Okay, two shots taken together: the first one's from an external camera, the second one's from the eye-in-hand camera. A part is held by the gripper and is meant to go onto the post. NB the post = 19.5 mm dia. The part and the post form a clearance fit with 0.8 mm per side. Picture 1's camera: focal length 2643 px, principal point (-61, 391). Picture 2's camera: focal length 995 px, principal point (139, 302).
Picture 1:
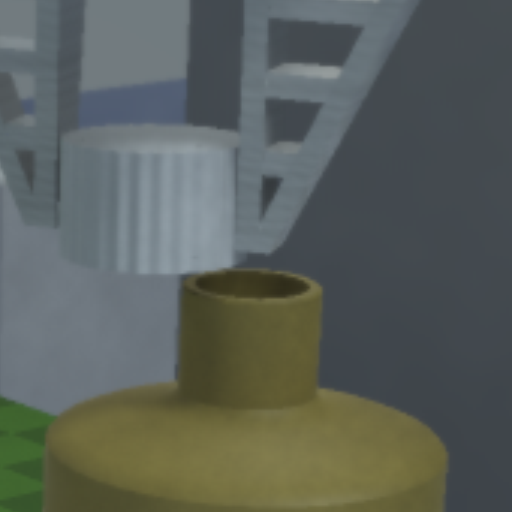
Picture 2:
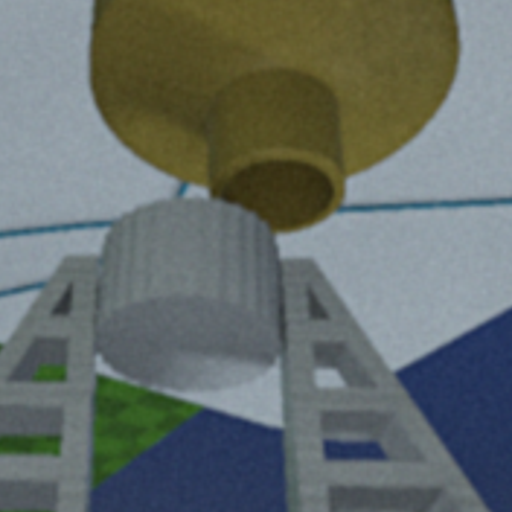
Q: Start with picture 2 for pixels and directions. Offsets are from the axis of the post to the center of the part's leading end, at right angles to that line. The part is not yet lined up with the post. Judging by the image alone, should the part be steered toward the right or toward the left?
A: Toward the right
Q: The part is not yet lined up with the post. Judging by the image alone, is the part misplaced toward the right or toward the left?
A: Toward the left
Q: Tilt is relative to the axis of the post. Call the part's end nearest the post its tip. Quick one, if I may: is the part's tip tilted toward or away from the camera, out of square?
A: Away
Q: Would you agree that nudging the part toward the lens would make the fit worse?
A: No
